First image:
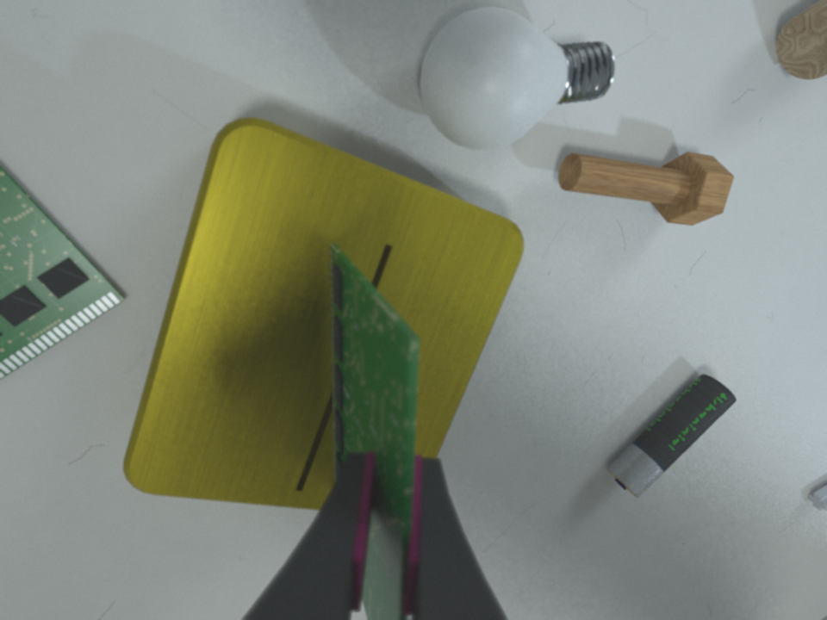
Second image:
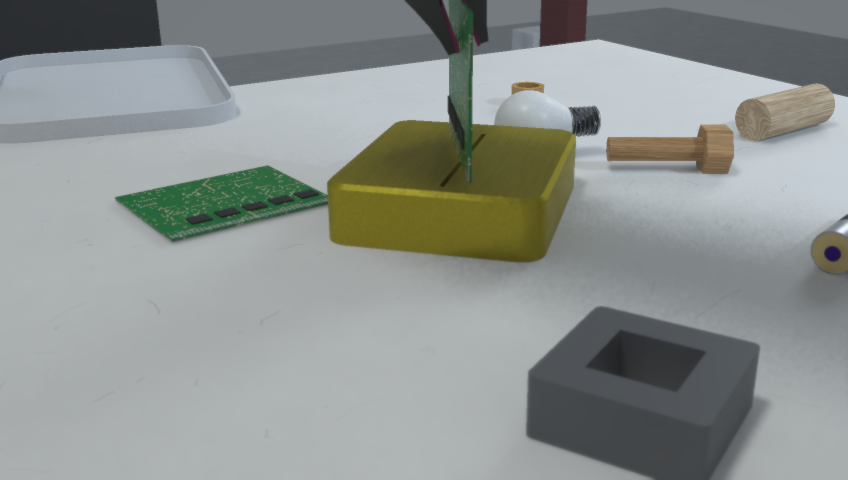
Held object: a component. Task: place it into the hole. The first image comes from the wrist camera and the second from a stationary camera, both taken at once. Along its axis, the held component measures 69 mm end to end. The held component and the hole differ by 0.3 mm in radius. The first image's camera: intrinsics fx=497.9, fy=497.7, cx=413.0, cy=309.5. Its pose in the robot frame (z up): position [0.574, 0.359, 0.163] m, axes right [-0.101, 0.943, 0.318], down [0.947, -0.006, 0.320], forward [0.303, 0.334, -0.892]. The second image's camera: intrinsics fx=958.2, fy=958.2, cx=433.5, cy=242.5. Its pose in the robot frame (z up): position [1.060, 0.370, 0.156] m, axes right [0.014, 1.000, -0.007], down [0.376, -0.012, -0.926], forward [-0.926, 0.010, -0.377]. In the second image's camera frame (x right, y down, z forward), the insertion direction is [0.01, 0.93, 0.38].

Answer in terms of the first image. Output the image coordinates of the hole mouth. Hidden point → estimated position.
(341, 374)
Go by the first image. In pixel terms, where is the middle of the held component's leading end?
(334, 381)
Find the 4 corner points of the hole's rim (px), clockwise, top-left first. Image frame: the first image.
(384, 248), (391, 250), (303, 487), (296, 486)
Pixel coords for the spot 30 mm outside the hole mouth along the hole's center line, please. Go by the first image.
(364, 427)
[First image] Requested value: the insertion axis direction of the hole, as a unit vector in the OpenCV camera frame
[-0.32, -0.32, 0.89]
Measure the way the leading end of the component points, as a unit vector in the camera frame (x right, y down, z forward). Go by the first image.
[-0.32, -0.32, 0.89]
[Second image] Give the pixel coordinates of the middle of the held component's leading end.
(459, 154)
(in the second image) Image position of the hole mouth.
(464, 158)
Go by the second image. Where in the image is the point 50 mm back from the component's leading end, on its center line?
(459, 43)
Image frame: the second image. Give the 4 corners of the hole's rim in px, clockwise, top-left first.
(481, 134), (485, 134), (444, 185), (439, 185)
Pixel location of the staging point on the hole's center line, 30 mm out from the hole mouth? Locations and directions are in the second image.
(464, 93)
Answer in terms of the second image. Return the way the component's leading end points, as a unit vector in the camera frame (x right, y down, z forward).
[0.01, 0.93, 0.38]
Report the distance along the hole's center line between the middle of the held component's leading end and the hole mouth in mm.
2.2 mm
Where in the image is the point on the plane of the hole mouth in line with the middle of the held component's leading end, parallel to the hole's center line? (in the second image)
(459, 158)
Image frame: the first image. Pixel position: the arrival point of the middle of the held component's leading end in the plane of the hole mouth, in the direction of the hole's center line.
(333, 378)
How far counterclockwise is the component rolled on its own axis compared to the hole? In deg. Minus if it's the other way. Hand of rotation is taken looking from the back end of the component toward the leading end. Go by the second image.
19.7
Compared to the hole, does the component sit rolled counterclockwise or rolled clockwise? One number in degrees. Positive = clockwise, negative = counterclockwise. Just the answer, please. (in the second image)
-19.7
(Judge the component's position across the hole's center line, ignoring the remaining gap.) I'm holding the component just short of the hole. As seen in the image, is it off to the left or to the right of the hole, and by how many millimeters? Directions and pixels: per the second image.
To the left, 2.3 mm
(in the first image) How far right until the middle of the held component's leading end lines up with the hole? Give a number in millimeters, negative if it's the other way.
2.6
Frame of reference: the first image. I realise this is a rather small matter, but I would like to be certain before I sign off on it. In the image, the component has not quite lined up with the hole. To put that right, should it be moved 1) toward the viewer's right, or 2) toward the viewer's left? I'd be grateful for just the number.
1
